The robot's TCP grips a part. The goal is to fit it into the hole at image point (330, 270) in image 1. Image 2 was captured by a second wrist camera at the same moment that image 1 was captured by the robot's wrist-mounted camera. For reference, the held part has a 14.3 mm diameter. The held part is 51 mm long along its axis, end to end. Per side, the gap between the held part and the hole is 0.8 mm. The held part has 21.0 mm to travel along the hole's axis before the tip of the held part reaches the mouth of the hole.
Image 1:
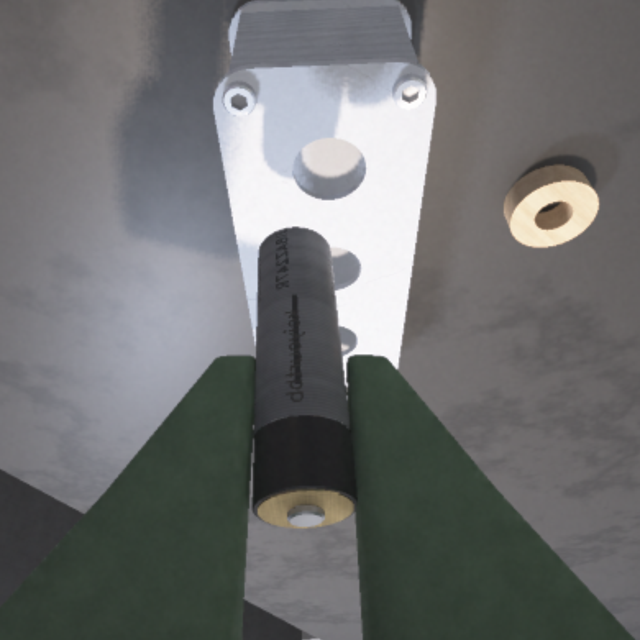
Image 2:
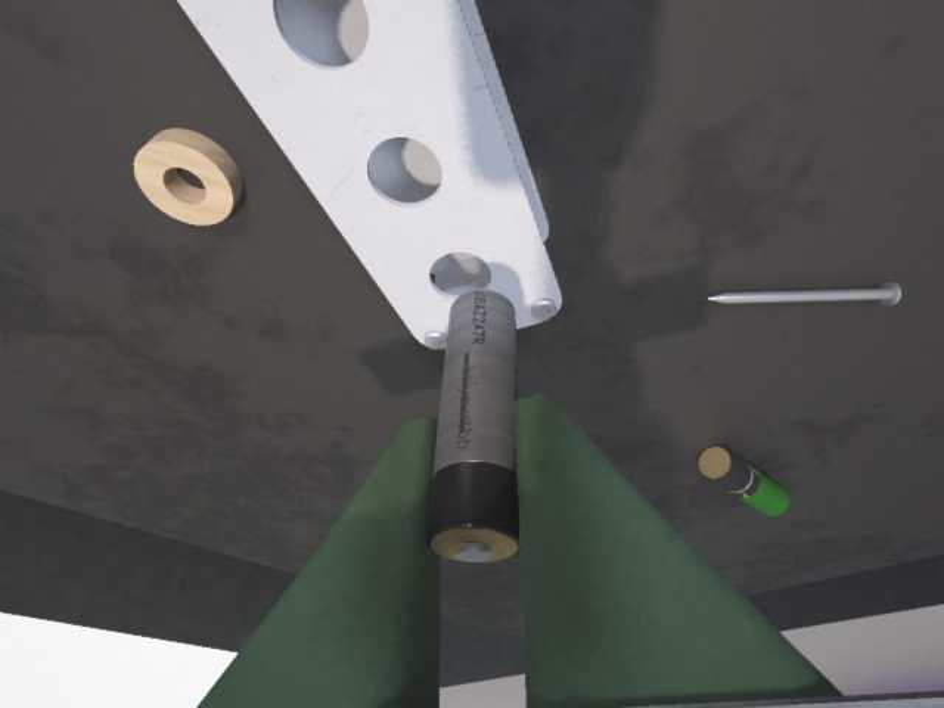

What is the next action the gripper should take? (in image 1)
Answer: Tilt the part's back end 2.1 deg to the left, pivoting on its tip. Shift the part 7.9 mm to the right and 25.8 mm away from the viewer. Then guide it straight in.

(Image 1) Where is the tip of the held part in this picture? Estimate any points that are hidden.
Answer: (294, 253)

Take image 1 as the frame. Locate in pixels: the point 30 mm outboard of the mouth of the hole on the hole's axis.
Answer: (335, 366)

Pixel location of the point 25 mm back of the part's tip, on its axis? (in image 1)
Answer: (299, 357)

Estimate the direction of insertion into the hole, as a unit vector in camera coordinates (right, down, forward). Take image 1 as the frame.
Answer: [-0.01, -0.73, 0.69]

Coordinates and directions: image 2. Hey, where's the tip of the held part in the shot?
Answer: (482, 313)

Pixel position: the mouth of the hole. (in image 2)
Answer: (404, 174)

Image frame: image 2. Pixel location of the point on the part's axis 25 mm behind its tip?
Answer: (479, 408)

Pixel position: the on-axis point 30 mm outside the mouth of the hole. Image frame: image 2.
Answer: (387, 259)

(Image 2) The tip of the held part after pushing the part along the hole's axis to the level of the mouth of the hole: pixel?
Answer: (481, 255)

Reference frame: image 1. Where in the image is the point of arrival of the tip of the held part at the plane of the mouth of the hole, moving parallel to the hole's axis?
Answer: (295, 188)
